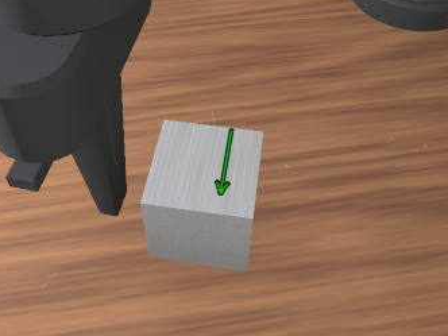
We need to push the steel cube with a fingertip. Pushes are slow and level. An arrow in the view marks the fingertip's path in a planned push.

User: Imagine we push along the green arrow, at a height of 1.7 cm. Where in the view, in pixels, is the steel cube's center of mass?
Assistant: [205, 195]

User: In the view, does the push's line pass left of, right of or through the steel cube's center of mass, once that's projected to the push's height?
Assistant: Right of it

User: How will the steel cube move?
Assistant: It slides, and turns clockwise by about 10° (seen from above).
